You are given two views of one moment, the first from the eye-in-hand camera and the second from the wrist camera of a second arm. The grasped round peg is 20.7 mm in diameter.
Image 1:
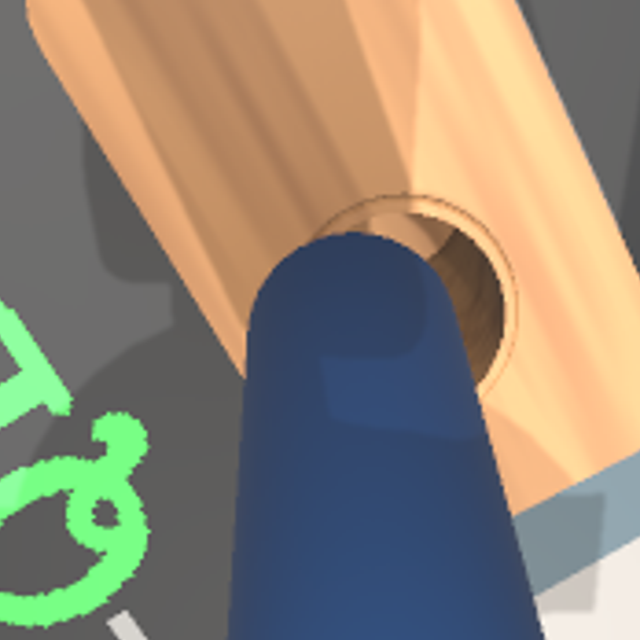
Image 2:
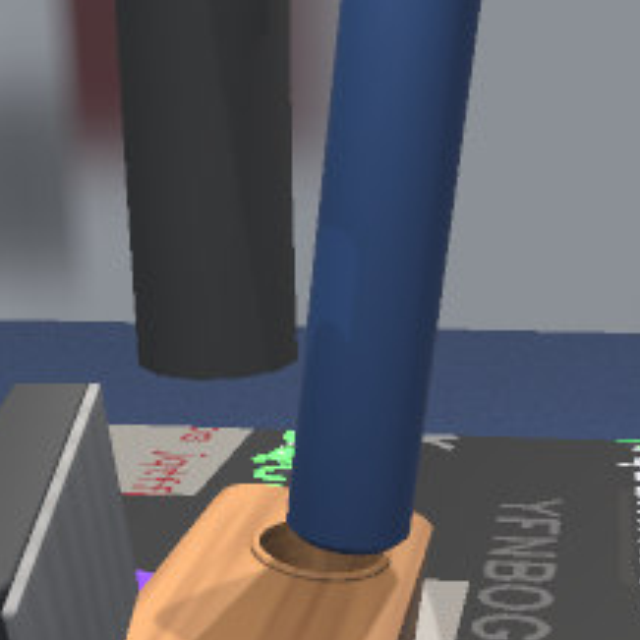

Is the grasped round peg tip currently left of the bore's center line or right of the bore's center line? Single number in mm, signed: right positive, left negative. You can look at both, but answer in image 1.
-5.0
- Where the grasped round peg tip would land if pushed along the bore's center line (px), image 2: (344, 555)
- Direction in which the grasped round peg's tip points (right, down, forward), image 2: [-0.13, 0.95, 0.28]
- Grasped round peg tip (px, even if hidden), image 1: (351, 335)
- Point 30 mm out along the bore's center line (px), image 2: (343, 376)
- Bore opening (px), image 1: (400, 321)
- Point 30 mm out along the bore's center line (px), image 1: (415, 432)
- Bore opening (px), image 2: (321, 545)
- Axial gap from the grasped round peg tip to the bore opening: 3.9 mm

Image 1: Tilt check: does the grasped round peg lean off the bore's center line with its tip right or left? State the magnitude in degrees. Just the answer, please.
1° left

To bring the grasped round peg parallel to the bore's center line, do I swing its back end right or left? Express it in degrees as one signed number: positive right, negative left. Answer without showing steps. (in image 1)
-1
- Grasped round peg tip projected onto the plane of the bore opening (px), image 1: (351, 323)
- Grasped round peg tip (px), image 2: (347, 533)
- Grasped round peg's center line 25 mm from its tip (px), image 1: (361, 429)

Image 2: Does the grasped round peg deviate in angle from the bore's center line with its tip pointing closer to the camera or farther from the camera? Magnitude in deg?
1° closer

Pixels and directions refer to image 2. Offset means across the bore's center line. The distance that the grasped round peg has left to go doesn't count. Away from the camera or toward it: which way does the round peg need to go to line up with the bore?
away

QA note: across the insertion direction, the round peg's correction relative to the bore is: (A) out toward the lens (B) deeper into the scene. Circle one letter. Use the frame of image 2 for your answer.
B
